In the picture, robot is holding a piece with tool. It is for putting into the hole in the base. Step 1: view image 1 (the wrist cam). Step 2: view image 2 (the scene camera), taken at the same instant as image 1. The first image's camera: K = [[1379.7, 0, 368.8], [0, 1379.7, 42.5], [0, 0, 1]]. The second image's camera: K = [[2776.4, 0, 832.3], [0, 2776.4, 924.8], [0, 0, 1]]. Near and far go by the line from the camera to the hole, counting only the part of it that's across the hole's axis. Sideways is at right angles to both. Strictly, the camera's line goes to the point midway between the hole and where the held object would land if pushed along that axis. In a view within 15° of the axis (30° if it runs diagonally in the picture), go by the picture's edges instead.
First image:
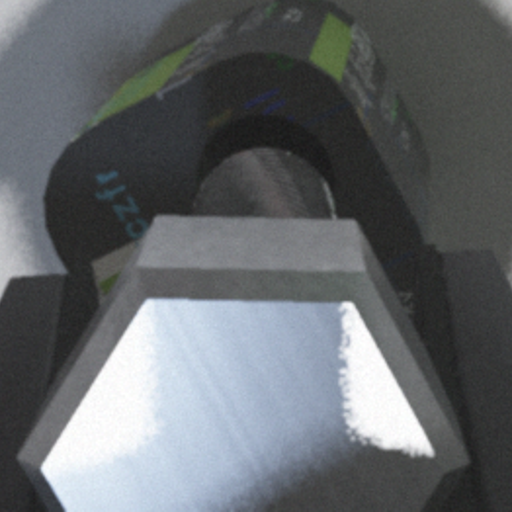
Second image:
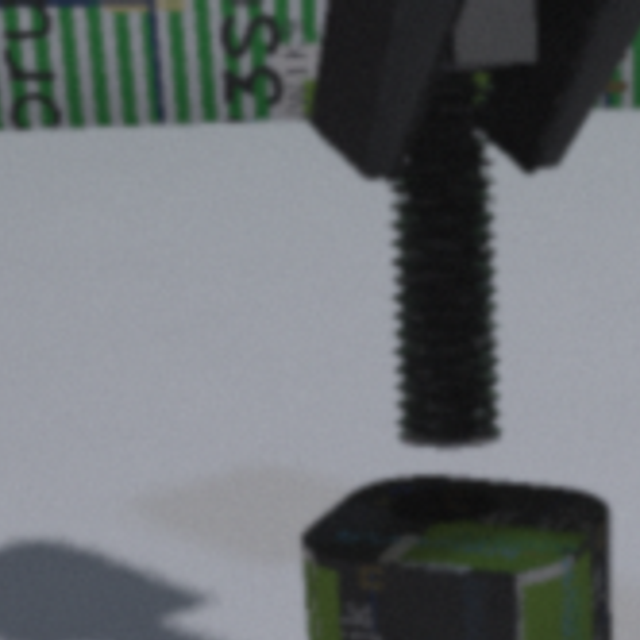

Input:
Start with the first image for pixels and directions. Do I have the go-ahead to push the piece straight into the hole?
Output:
Not yet. Swing the piece's tail end 3.6° left and 7.5° to the far side, pivoting on its tip. Move the piece 1 mm left. Then guide it straight in.
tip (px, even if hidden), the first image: (264, 214)
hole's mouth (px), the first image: (265, 182)
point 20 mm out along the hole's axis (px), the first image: (241, 241)
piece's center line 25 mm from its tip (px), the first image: (260, 276)
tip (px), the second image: (449, 440)
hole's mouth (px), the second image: (443, 505)
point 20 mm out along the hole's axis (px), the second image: (438, 374)
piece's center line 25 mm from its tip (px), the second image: (444, 267)
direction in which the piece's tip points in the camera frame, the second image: [-0.02, 0.95, 0.33]
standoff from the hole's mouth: 10 mm
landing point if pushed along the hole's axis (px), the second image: (452, 504)
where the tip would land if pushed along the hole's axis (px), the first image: (274, 187)
